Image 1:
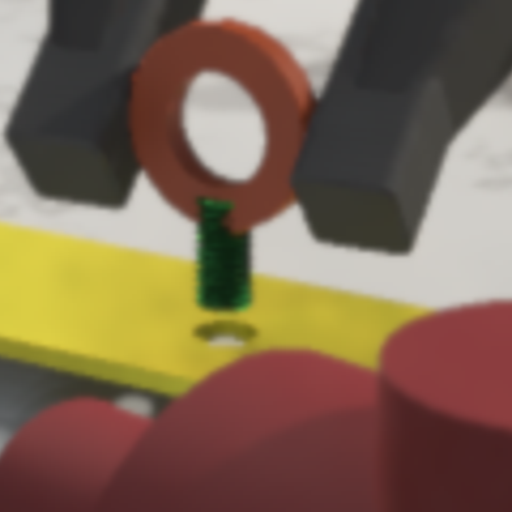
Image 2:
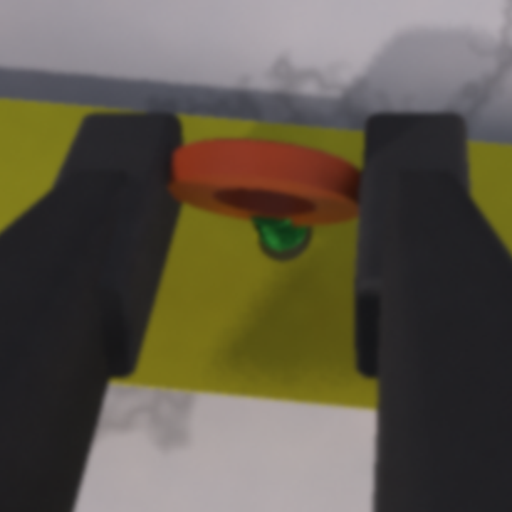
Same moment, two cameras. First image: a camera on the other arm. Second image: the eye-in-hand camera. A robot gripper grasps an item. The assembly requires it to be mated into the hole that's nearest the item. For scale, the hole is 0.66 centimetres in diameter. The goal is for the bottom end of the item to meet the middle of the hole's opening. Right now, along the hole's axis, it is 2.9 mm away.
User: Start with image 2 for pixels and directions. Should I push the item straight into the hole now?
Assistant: Yes. It's lined up and straight, so push it straight in.
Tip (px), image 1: (224, 304)
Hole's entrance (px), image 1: (225, 332)
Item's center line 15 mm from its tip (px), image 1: (223, 151)
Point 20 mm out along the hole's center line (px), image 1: (225, 128)
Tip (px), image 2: (282, 223)
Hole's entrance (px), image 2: (284, 231)
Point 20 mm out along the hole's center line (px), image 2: (266, 186)
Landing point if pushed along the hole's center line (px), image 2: (284, 228)
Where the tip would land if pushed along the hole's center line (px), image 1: (224, 332)
